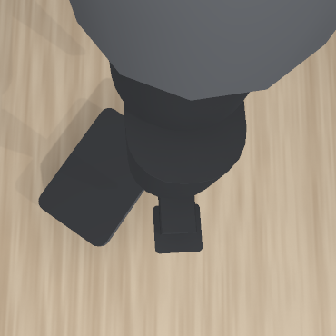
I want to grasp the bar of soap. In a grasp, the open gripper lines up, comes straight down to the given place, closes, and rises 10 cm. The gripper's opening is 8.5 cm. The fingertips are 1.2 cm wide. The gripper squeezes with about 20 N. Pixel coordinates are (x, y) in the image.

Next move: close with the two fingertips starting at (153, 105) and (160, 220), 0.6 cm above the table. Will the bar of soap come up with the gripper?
No
